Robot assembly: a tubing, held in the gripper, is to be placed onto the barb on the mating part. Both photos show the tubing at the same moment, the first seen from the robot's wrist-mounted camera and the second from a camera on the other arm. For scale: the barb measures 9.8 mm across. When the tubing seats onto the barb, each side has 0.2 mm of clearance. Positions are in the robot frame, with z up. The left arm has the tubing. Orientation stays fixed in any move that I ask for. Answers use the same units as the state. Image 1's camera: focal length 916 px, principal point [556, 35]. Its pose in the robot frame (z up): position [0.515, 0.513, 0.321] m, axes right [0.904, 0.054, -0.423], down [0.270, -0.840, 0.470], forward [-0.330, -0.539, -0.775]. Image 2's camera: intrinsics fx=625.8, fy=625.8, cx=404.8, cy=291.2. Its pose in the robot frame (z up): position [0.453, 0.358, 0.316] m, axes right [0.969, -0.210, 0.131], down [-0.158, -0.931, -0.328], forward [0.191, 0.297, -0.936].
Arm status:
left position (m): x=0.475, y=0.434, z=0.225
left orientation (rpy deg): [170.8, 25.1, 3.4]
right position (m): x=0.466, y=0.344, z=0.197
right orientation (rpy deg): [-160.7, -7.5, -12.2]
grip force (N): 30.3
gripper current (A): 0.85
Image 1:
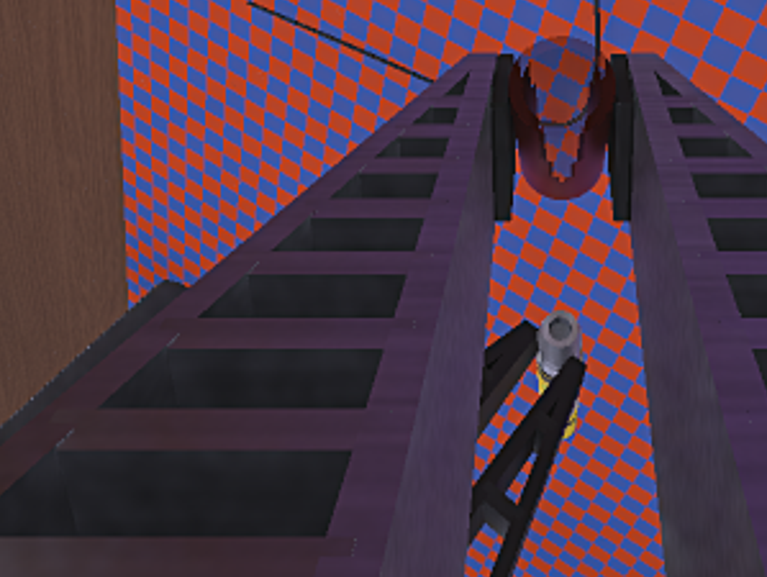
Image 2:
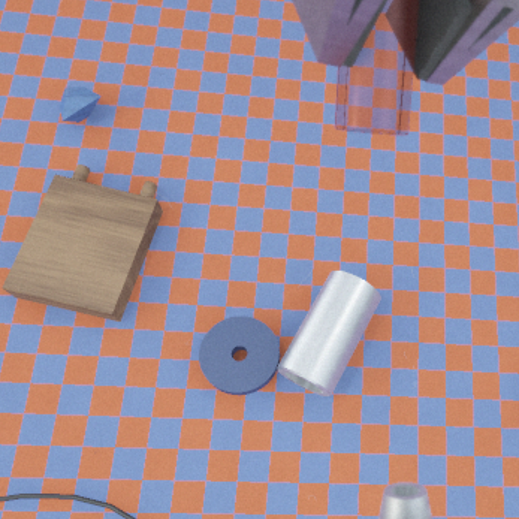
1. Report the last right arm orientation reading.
[-160.7, -7.5, -12.2]
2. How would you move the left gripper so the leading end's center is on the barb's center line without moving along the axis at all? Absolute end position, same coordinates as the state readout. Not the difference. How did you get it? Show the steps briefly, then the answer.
Now at x=0.475, y=0.434, z=0.225
Move by x=0.004, y=-0.005, z=0.009
x: 0.475 + 0.004 = 0.479
y: 0.434 - 0.005 = 0.429
z: 0.225 + 0.009 = 0.234
So: x=0.479, y=0.429, z=0.234
